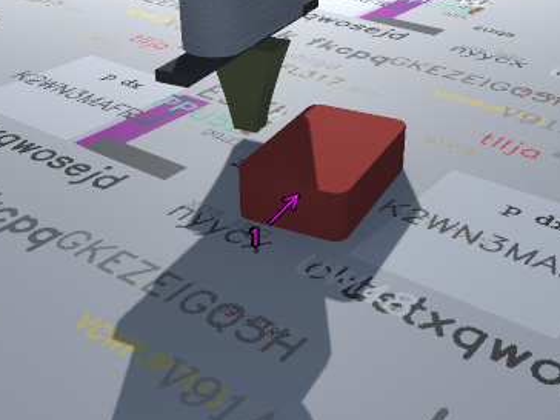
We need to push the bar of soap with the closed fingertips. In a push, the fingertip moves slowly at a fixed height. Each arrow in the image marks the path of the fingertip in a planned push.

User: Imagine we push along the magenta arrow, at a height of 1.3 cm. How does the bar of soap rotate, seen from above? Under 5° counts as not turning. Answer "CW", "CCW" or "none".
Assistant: none
